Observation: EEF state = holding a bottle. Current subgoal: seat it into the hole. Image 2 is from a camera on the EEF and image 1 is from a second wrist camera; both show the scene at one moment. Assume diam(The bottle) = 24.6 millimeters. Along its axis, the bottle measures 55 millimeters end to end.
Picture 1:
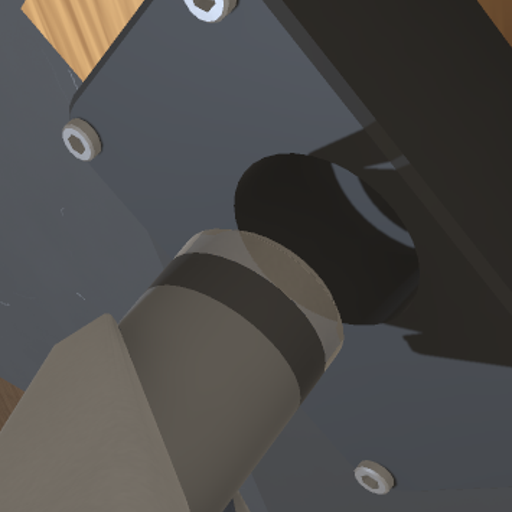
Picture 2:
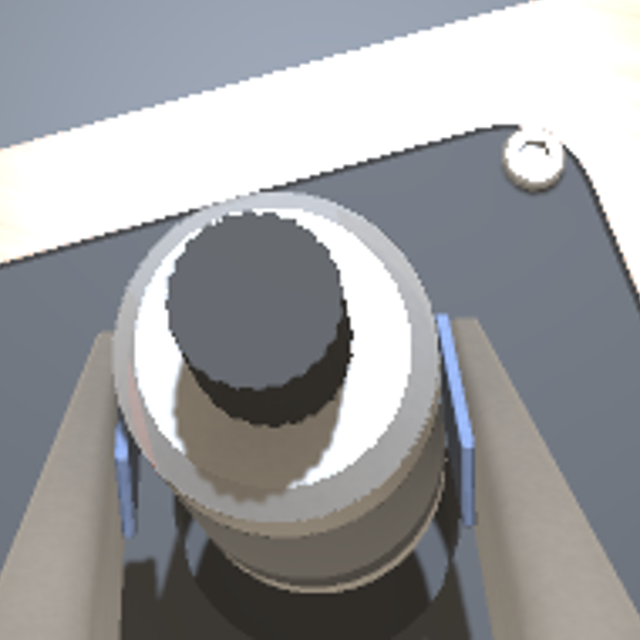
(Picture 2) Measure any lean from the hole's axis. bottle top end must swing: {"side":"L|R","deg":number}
{"side":"R","deg":4.3}
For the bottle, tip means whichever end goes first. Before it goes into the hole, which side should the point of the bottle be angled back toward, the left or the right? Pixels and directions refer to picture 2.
It should be angled back toward the left.
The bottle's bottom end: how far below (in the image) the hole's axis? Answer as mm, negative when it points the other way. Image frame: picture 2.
-2.4
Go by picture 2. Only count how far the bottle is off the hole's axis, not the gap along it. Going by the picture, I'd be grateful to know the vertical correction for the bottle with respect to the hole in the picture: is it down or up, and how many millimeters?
Down, 2.4 mm
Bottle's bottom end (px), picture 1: (268,289)
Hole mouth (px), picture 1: (320,244)
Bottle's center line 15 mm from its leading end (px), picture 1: (203,371)
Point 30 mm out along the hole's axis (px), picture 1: (183,396)
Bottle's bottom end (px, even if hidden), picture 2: (314,456)
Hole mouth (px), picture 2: (315,499)
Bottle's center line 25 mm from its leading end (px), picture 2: (291,396)
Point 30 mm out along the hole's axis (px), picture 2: (315,438)
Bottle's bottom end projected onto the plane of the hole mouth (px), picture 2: (314,474)
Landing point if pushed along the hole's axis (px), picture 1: (307,246)
